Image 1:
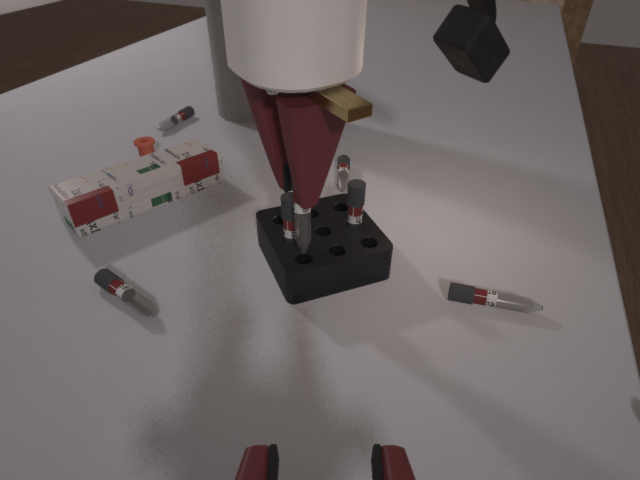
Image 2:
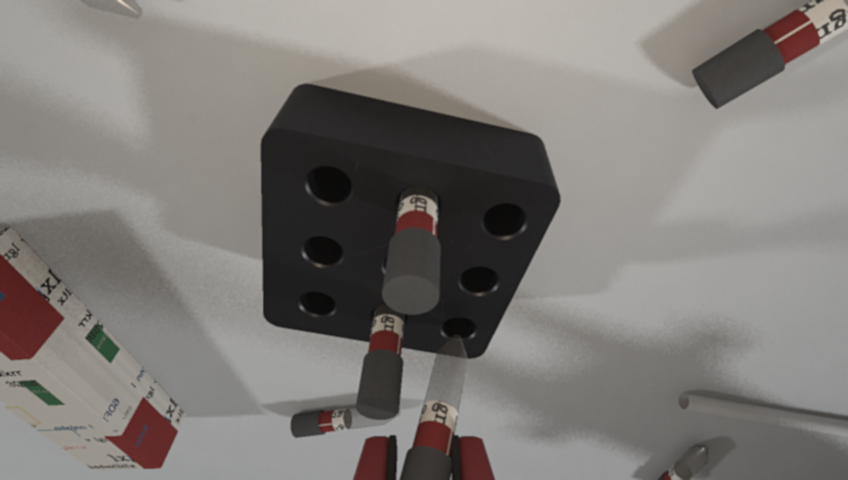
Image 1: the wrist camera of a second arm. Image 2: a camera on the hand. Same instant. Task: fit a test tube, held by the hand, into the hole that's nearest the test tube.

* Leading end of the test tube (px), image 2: (456, 337)
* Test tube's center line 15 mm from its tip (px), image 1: (302, 229)
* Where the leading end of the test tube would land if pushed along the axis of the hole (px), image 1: (303, 257)
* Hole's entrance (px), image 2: (458, 329)
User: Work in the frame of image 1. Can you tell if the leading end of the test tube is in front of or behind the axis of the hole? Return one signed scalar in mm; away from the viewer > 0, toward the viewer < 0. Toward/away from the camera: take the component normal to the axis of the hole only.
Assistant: 0.9
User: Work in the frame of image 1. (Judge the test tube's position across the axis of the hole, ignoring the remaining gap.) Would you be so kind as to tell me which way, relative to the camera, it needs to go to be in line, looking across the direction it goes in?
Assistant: Toward the camera
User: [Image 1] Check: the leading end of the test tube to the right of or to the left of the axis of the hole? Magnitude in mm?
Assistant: 0.2 mm right
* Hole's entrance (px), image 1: (303, 258)
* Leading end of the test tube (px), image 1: (303, 252)
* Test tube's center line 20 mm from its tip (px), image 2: (444, 391)
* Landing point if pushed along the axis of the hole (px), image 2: (456, 328)
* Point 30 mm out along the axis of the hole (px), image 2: (460, 420)
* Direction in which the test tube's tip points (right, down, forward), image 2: [0.22, -0.56, 0.80]
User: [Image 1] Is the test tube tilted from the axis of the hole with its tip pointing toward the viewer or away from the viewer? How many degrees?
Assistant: 11.4° toward
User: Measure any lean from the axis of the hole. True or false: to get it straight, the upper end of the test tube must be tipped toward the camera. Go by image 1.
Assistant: True
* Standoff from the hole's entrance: 3.5 mm
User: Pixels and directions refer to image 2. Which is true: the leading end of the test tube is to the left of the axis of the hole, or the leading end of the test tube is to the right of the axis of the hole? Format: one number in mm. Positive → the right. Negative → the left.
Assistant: -0.6
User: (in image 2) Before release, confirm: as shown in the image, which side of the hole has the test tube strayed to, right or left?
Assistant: Left
